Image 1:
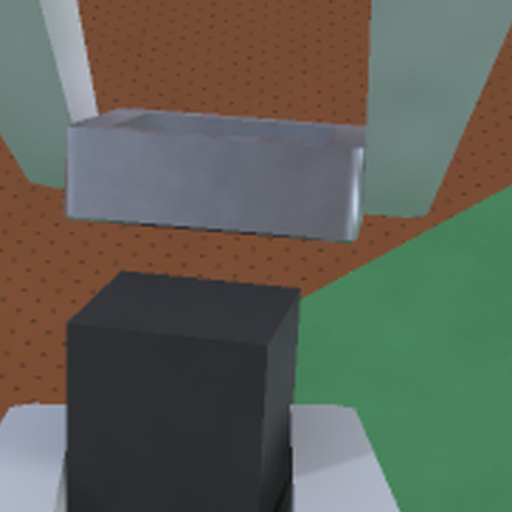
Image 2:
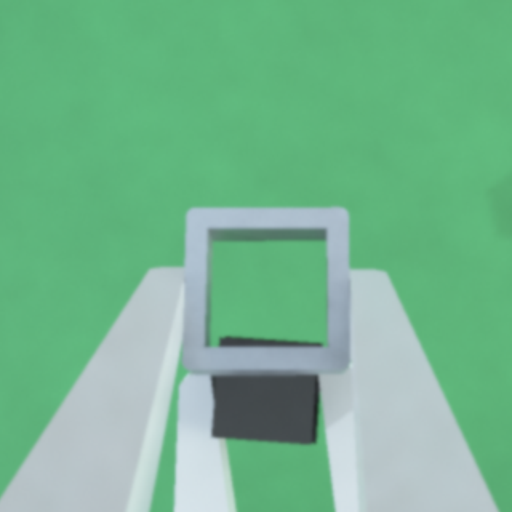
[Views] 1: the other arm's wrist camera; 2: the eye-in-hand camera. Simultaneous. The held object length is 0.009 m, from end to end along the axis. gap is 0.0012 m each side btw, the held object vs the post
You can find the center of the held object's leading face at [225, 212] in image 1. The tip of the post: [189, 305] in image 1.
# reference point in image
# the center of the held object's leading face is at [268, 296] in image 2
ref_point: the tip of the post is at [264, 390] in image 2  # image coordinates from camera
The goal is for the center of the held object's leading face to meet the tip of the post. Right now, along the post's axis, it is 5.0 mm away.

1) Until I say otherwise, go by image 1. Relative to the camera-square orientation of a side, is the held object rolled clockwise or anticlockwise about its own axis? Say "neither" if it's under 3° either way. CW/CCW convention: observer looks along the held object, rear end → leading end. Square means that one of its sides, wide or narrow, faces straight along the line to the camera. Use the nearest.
clockwise
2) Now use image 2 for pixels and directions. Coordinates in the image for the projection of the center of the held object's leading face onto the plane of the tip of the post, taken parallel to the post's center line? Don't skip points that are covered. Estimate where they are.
[270, 299]
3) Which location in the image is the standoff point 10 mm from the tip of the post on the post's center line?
[261, 391]
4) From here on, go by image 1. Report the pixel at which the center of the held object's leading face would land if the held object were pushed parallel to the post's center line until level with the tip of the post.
[223, 259]
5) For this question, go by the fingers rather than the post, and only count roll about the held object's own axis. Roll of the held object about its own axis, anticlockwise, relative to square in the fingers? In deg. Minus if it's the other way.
+1
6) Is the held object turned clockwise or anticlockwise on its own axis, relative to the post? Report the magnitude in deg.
4° anticlockwise
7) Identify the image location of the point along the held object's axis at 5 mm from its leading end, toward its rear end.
[228, 162]
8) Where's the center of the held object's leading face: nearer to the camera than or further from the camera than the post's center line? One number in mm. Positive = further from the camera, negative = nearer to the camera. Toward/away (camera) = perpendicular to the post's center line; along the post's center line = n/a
+16.3
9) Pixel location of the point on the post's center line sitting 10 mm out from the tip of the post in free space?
[193, 198]
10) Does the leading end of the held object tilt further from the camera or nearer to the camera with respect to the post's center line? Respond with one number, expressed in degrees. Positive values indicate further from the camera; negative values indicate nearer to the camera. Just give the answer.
-6
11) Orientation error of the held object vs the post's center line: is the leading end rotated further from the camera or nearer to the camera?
nearer
